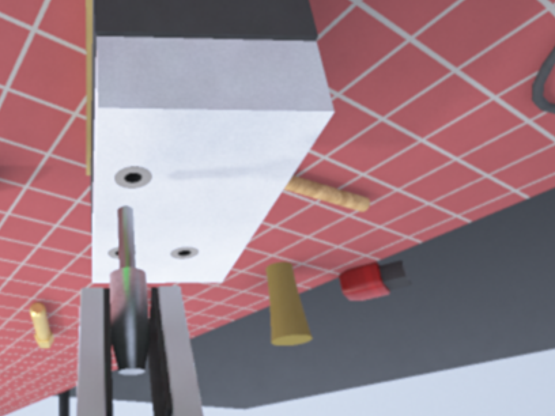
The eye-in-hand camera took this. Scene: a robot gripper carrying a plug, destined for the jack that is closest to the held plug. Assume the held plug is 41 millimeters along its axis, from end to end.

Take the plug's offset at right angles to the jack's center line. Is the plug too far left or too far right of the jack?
left
